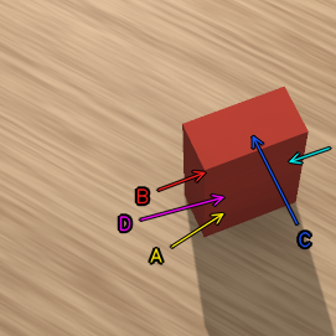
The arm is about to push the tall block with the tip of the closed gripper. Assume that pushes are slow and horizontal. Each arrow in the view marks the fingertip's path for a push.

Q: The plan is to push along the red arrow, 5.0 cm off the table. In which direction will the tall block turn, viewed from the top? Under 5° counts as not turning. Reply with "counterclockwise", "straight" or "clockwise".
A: straight
